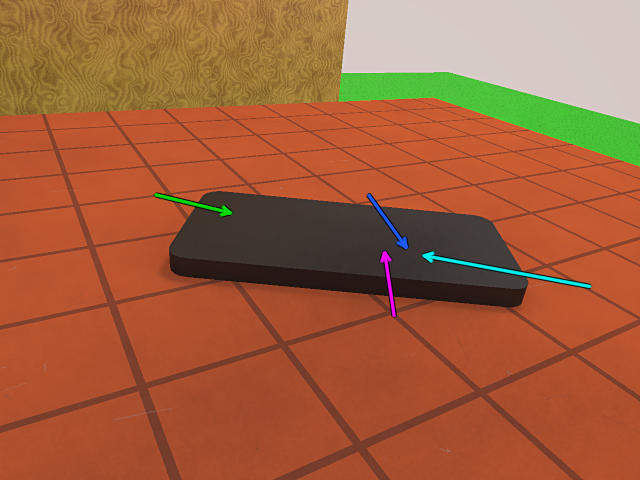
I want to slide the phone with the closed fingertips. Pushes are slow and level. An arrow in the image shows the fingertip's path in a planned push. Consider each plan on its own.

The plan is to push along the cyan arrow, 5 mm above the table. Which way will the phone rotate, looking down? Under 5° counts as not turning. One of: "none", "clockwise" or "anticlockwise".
none

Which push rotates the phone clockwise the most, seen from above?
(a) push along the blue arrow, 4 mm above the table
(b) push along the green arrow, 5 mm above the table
(a)

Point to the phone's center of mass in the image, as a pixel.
[347, 241]
